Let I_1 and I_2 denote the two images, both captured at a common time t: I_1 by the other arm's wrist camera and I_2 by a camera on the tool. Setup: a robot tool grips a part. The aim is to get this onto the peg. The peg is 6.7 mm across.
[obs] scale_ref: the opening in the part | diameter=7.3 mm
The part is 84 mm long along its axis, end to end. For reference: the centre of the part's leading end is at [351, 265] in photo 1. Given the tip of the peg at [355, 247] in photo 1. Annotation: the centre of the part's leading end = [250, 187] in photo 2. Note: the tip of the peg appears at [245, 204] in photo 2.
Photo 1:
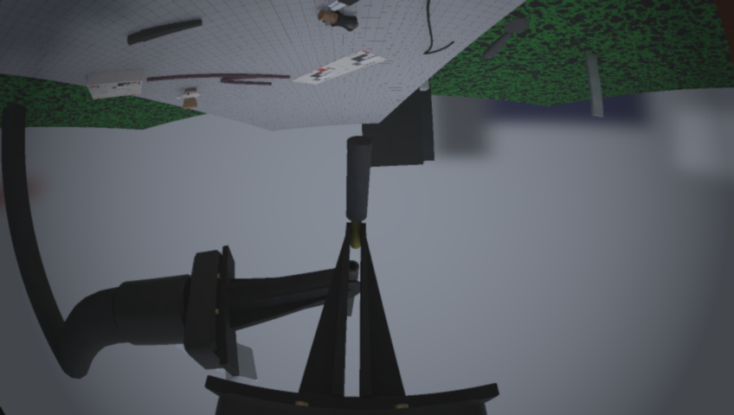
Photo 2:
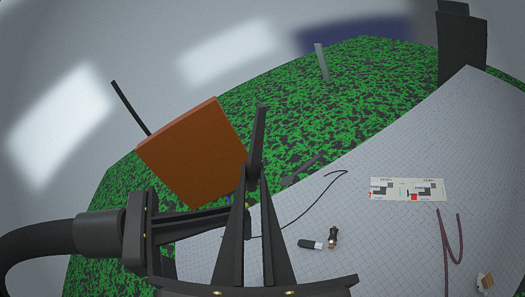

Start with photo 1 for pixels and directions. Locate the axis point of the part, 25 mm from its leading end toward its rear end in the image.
[350, 283]
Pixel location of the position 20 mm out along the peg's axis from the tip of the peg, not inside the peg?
[354, 266]
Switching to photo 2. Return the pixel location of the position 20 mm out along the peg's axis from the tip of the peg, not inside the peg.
[244, 191]
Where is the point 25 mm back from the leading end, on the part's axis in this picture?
[253, 168]
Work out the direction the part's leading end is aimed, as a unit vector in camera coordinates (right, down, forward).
[-0.13, 0.82, 0.56]
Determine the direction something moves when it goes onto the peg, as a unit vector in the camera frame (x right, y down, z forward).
[-0.04, 0.82, 0.57]
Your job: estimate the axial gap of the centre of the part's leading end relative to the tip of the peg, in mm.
25.9 mm
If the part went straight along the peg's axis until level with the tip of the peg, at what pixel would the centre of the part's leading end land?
[251, 204]
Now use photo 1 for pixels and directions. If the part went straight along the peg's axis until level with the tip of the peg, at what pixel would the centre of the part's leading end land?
[352, 240]
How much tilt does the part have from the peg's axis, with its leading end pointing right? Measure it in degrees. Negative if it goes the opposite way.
+1
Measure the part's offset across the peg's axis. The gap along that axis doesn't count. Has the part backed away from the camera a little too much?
Yes
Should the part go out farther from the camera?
No
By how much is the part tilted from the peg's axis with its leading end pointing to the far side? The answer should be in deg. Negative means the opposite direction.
-5
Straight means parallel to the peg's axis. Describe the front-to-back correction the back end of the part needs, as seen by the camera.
Leaning toward the camera
